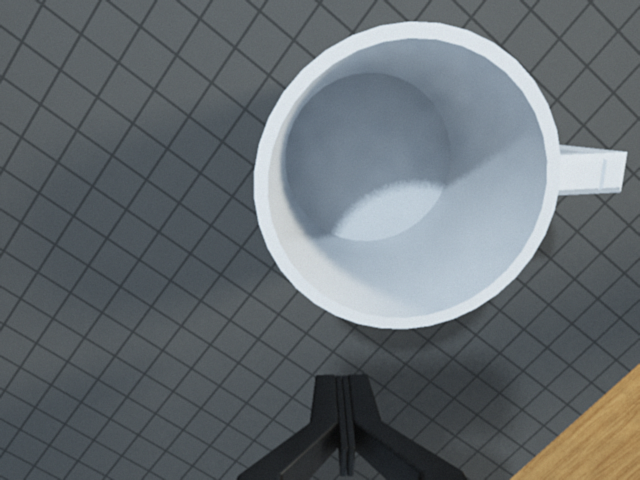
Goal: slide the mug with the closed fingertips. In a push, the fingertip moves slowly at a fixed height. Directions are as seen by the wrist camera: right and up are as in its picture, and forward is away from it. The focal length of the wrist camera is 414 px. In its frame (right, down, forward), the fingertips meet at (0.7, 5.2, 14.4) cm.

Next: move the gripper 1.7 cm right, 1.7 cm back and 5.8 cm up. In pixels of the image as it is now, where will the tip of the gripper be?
(399, 219)

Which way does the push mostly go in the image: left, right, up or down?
up

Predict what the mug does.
It slides along with almost no turn.
